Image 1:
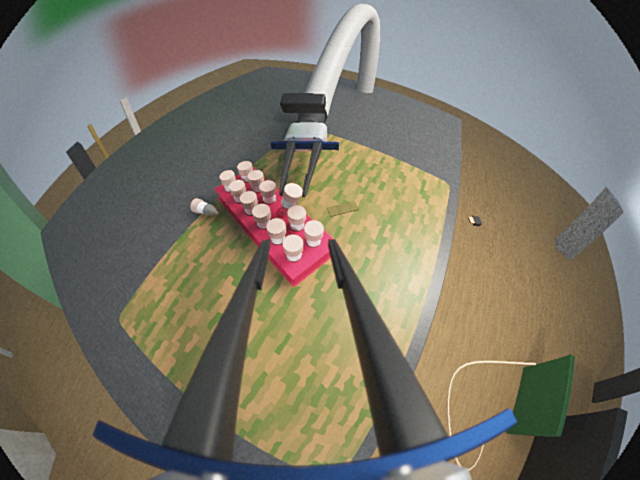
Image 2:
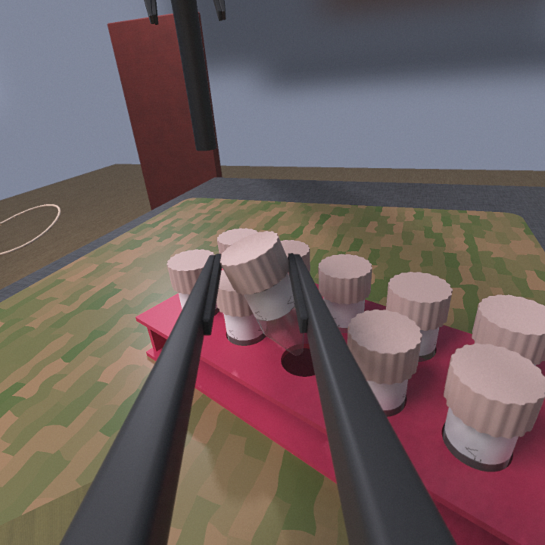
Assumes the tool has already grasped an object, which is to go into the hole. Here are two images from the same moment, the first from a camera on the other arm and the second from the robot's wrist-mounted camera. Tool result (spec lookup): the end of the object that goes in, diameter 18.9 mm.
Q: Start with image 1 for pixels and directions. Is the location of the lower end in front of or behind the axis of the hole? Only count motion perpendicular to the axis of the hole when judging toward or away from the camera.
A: in front

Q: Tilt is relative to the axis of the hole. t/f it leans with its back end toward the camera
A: true

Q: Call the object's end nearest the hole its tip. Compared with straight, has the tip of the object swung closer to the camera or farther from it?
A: farther

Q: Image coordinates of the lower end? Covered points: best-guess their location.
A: [283, 214]

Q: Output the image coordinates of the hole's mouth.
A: [282, 212]

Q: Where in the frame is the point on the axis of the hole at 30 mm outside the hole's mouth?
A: [281, 198]

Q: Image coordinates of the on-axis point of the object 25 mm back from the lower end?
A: [288, 203]

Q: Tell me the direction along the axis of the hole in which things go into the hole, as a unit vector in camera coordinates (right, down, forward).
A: [-0.04, 0.52, 0.85]

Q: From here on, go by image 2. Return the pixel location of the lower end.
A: [297, 351]

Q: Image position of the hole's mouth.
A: [304, 359]

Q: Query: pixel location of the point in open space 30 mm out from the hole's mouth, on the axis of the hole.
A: [302, 299]

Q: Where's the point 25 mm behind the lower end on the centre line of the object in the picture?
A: [276, 307]

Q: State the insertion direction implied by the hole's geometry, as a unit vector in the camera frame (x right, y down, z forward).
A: [0.06, 0.88, 0.47]

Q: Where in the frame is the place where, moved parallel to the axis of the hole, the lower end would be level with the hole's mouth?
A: [298, 353]

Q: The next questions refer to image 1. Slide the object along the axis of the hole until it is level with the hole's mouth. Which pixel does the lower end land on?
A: [283, 214]

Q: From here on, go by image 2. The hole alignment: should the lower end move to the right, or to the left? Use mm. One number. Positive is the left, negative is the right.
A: -2.7

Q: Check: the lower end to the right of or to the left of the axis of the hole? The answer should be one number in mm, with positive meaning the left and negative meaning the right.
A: 2.7
